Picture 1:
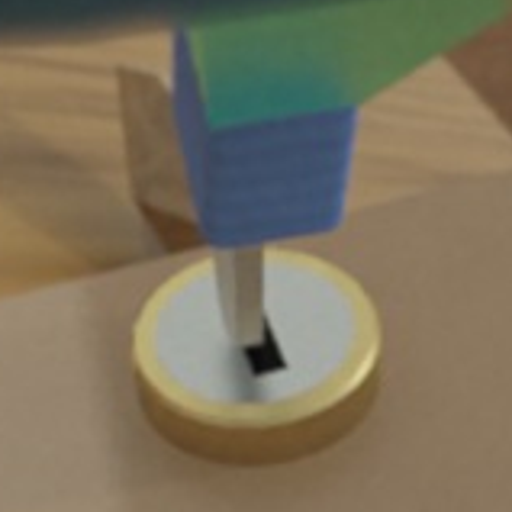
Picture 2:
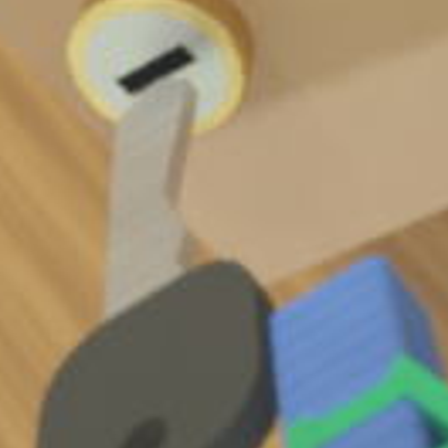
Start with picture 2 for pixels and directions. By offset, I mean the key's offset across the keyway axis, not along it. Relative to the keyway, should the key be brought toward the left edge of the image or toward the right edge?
It should be brought toward the left edge.
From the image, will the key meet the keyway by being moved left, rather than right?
Yes
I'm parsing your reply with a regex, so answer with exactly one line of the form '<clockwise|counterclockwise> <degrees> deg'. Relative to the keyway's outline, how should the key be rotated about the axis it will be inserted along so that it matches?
counterclockwise 4 deg
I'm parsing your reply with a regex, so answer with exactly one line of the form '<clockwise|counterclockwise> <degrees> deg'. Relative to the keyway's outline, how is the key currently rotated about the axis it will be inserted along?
clockwise 4 deg
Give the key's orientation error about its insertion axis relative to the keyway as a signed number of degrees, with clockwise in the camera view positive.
4°
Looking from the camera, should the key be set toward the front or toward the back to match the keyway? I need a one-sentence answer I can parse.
It should be set toward the front.
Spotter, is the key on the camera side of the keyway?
No
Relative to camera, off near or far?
Far
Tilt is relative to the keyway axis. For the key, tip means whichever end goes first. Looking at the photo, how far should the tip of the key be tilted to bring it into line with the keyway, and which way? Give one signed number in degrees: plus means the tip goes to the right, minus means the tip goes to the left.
9°
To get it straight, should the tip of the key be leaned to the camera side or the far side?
Lean it 16° to the camera side.
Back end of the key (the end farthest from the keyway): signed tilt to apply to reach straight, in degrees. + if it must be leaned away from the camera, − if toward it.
16°
